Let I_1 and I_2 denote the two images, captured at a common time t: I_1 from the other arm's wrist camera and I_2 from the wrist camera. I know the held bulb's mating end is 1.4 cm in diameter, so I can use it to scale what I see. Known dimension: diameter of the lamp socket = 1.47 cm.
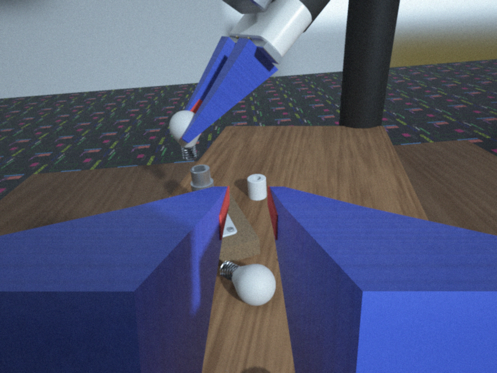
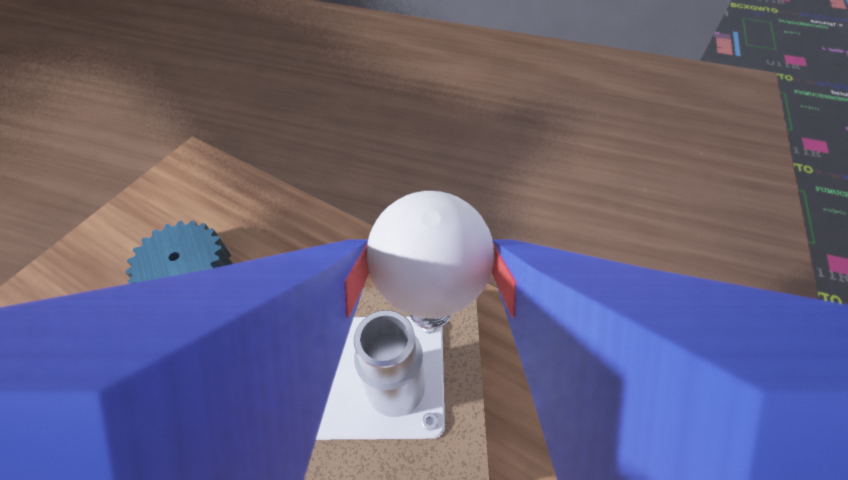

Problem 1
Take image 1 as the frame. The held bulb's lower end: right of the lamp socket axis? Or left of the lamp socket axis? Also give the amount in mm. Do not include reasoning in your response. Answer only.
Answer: 7.9 mm left
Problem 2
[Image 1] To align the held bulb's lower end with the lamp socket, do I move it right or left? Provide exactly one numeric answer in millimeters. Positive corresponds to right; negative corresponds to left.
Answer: 7.9
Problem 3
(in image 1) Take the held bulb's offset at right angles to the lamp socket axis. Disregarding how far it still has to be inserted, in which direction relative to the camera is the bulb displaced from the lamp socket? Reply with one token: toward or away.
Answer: away
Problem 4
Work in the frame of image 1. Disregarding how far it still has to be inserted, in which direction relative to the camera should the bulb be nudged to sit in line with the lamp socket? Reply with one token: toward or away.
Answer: toward
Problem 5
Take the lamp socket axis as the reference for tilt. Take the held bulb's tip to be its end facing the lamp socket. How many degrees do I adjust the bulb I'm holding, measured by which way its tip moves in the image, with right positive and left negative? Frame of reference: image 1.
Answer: 2°
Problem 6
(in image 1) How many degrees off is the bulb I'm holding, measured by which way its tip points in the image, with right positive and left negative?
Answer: -2°
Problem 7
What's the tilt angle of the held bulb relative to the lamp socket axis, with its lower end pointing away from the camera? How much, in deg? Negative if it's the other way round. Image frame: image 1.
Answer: -1
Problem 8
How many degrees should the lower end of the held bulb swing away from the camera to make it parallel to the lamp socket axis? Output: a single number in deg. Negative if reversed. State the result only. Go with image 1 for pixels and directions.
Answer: 1
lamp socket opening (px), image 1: [199, 168]
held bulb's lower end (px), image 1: [189, 158]
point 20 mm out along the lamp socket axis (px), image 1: [196, 149]
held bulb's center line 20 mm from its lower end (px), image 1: [187, 138]
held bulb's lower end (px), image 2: [430, 309]
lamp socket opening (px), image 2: [384, 337]
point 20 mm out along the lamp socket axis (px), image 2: [377, 308]
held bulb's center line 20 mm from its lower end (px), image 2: [430, 277]
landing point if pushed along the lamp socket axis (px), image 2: [430, 318]
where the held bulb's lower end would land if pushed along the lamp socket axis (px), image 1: [191, 164]
